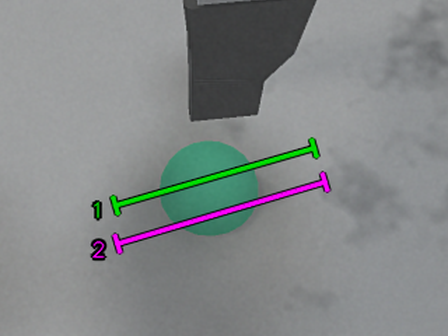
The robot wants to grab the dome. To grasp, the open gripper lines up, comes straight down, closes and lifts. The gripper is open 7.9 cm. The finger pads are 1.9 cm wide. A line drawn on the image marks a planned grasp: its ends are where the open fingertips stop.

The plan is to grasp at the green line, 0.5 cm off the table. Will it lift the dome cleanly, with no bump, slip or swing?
Yes
